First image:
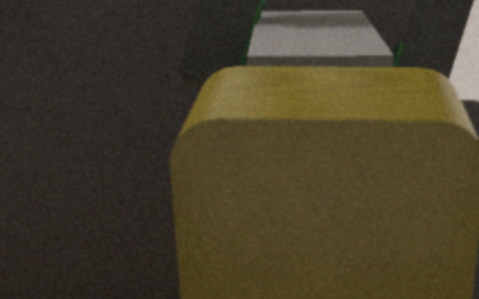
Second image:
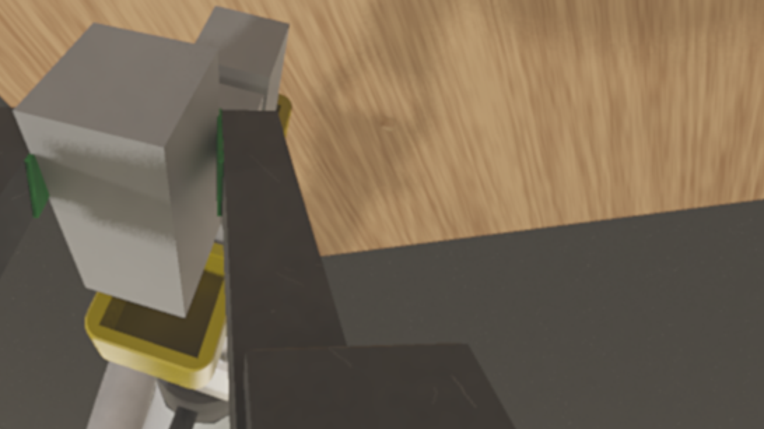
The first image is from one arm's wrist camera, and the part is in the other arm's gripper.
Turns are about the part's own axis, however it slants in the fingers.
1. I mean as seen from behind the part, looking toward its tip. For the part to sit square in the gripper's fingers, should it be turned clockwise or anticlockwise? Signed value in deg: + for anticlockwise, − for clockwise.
19
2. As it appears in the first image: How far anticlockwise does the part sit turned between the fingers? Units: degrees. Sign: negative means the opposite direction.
19
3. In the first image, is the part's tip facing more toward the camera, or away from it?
toward
